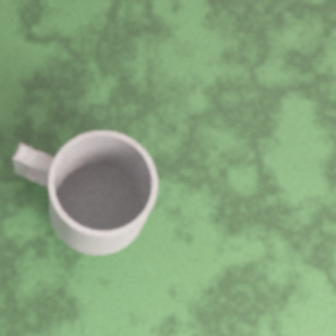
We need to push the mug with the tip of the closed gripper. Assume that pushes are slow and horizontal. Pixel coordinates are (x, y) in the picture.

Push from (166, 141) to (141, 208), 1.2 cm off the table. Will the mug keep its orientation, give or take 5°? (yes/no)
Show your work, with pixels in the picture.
In the picture, it goes mostly down.
The center of mass is at (91, 194). Projected to the push's height, it's at (90, 200).
The push's line passes right of the center of mass.
Pushing down, right of the center of mass, turns it clockwise.
Answer: no
